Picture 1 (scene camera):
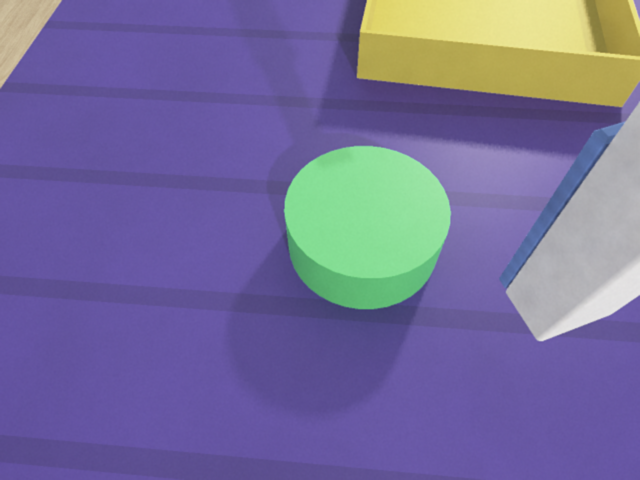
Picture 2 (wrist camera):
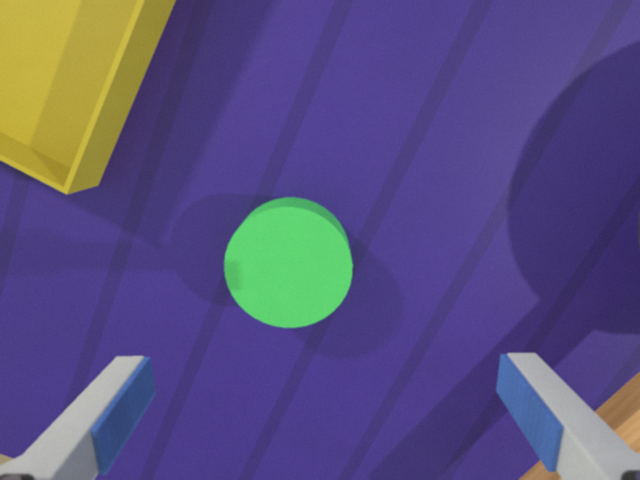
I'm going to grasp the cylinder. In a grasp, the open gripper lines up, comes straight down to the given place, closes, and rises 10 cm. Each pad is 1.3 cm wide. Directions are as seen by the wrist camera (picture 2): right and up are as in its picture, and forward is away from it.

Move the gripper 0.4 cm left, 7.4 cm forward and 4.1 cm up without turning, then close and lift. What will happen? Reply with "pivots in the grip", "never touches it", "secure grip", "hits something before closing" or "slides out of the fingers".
secure grip

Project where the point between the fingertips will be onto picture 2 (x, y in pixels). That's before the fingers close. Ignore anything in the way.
(315, 240)

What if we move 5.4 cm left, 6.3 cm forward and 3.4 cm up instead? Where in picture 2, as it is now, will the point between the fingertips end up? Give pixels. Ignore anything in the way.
(205, 255)
